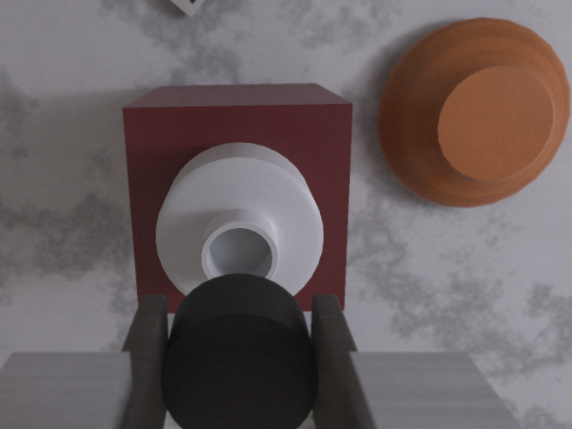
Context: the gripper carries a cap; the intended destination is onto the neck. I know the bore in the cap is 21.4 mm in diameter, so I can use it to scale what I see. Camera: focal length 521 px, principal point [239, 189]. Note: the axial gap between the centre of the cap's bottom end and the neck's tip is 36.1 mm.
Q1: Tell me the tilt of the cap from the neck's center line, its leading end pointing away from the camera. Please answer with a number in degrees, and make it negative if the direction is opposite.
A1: 0
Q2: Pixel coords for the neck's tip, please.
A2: [239, 258]
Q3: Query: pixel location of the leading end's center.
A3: [239, 335]
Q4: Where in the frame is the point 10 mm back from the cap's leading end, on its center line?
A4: [239, 367]
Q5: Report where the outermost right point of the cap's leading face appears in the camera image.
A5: [307, 335]
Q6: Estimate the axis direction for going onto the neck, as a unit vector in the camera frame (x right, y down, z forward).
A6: [0.00, -0.28, 0.96]
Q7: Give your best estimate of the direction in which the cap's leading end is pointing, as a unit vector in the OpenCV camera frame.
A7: [0.00, -0.27, 0.96]
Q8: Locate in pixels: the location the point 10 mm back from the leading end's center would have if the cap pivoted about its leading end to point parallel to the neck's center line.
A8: [239, 367]
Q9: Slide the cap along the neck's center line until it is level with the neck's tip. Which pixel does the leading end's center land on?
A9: [239, 257]
